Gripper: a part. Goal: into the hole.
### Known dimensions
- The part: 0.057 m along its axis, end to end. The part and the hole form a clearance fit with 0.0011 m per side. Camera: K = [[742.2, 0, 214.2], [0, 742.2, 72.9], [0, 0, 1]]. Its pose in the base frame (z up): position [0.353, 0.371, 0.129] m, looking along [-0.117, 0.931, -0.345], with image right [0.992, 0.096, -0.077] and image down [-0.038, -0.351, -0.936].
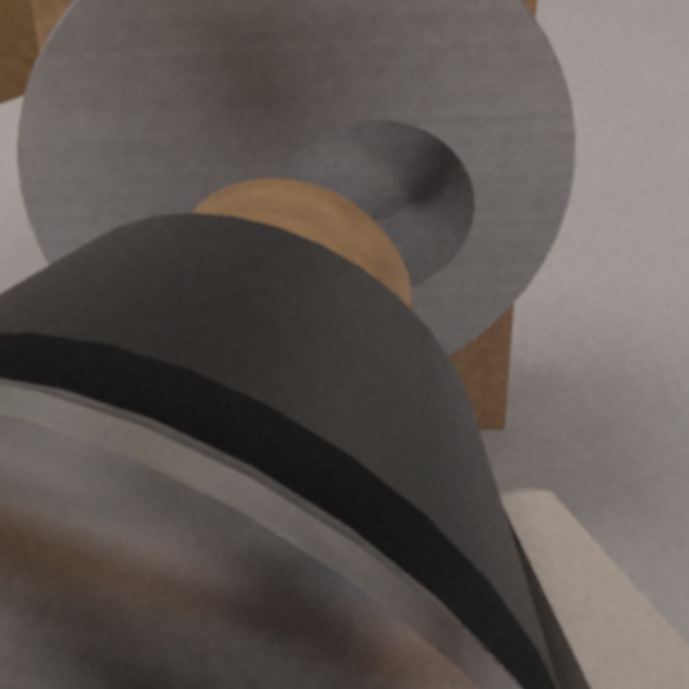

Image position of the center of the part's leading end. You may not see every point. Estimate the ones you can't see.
[290, 279]

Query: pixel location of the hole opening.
[372, 211]

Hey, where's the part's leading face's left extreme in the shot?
[187, 277]

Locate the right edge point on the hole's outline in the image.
[474, 196]

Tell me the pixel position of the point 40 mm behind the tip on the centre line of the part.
[156, 618]

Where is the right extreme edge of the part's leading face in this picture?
[406, 282]

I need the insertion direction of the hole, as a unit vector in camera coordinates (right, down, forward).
[0.06, -0.35, 0.94]

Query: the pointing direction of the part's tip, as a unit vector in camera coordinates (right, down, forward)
[0.32, -0.35, 0.88]

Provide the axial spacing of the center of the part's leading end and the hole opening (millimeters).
25 mm

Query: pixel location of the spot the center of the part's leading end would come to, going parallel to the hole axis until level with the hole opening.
[283, 176]

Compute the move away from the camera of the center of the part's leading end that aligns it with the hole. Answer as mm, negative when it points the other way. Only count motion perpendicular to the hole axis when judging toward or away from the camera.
8

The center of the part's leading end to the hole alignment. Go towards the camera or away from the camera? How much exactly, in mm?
Away, 8 mm

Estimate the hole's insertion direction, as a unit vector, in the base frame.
[-0.04, 1.00, 0.00]

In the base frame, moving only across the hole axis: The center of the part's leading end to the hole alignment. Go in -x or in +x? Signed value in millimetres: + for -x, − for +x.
-13

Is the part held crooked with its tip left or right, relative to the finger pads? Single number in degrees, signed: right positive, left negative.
22

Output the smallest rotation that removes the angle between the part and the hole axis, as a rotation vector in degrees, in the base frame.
[0, 0, 16]

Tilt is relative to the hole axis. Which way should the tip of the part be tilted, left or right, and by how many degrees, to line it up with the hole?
Left, 16 degrees

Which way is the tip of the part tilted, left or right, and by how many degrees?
Right, 16 degrees

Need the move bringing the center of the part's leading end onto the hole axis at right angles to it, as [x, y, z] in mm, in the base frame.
[13.0, 0.5, -6.7]

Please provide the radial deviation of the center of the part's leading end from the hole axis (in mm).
15 mm
